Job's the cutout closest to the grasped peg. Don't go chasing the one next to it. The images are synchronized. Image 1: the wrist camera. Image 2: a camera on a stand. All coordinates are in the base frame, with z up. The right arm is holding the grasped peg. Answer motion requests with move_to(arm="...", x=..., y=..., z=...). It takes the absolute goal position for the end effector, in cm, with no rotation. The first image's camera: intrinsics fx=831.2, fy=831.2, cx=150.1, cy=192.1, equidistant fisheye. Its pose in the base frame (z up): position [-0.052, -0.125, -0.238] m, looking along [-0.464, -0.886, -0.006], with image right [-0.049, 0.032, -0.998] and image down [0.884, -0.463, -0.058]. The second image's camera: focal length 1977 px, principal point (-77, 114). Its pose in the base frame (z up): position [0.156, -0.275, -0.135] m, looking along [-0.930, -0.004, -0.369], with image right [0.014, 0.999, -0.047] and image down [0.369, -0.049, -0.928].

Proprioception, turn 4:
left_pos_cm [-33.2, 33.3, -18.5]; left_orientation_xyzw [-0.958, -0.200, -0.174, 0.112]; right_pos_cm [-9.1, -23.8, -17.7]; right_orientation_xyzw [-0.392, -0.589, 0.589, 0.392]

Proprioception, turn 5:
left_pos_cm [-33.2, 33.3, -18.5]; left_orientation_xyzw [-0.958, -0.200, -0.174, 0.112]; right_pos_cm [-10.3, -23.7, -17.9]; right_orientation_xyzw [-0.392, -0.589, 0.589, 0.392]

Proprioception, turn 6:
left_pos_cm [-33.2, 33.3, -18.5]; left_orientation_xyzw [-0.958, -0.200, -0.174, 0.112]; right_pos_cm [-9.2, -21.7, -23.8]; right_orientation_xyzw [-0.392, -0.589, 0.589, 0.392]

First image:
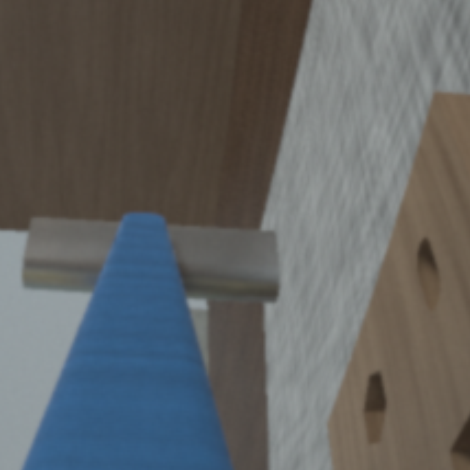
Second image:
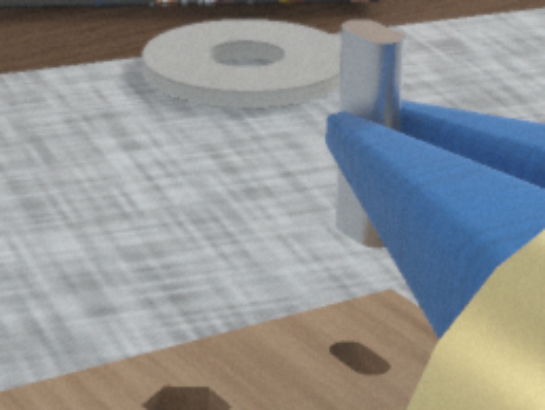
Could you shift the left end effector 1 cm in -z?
move_to(arm="left", x=-33.2, y=33.3, z=-19.5)
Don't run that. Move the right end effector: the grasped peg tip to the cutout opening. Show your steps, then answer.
Now at [-9.2, -21.7, -23.8]
Move by [0.0, 0.0, -1.9]
x: -9.2 + 0.0 = -9.2
y: -21.7 + 0.0 = -21.7
z: -23.8 - 1.9 = -25.7
Answer: move_to(arm="right", x=-9.2, y=-21.7, z=-25.7)
